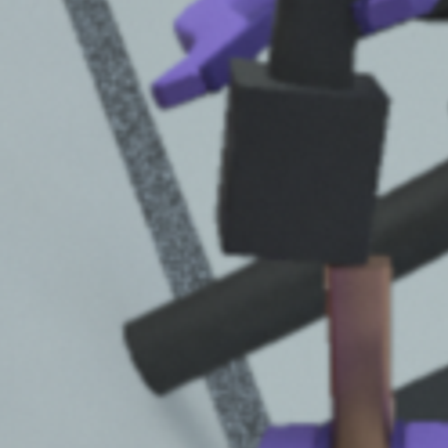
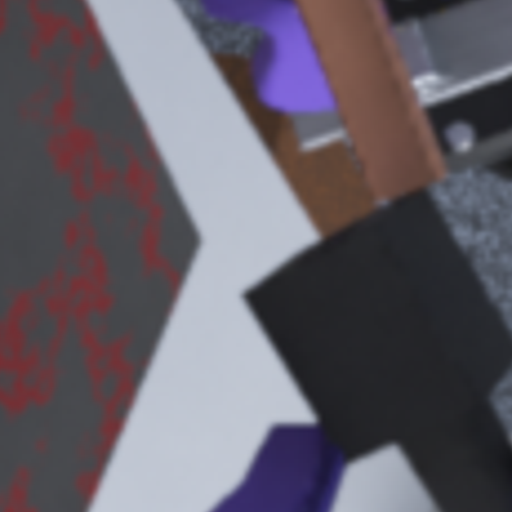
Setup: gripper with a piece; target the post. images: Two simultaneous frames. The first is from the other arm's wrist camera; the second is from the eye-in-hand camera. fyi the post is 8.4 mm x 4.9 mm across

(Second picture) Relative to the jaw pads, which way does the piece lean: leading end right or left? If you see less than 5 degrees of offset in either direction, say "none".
Left

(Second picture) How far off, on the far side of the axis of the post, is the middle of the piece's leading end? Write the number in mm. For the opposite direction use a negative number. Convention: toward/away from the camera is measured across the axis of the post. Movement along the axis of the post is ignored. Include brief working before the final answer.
The second picture: leading end at (333, 238), post at (411, 188)
The first picture: leading end at (289, 240), post at (358, 262)
Let g be the gap along the axis, d the offset away from the second picture's camera, and s the offset to the right in the second picture
s ≈ -9.7 mm
In the second picture it looks 1.9 mm out along the axis: 1.0 g - 0.09 d = 1.9
In the first picture it looks -8.9 mm across the axis (right is positive): -0.33 d + 0.95 s = -8.9
Solving: g = 1.8 mm, d = -1.0 mm
Answer: -1.0

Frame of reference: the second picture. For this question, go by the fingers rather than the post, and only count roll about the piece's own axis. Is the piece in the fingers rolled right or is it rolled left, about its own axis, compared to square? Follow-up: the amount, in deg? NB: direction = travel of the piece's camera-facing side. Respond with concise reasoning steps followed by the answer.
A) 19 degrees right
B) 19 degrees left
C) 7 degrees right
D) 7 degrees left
Across its leading end, its midline runs from (268, 272) to (402, 201)
Square in the fingers, that would run from (259, 280) to (409, 195)
So it's rolled about 19° left
Answer: B

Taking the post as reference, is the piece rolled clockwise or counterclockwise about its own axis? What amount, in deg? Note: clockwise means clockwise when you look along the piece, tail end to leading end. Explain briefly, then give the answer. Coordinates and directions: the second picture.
Across its leading end, its midline runs from (268, 272) to (402, 201)
Matched to the post, that would run from (261, 278) to (407, 196)
So it's rolled about 13° counterclockwise
Answer: 13 degrees counterclockwise

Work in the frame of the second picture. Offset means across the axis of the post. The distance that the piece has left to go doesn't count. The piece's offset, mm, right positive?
-9.7 mm
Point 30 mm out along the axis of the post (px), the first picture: (352, 27)
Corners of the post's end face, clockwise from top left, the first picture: (327, 255), (391, 255), (390, 268), (324, 268)
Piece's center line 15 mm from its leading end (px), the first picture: (302, 130)
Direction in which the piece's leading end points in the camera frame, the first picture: [-0.16, 0.92, 0.35]
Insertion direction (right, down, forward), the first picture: [0.00, 0.94, 0.35]
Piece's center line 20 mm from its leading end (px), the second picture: (427, 395)
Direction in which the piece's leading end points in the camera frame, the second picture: [-0.49, -0.86, -0.14]
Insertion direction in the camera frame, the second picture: [-0.35, -0.92, -0.16]
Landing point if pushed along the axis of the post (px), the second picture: (327, 222)
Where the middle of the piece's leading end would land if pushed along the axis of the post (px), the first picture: (289, 253)

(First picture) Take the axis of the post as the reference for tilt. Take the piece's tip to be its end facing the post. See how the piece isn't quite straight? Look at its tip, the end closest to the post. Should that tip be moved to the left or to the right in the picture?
Right

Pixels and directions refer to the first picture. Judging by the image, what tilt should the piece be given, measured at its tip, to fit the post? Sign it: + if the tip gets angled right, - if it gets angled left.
9°
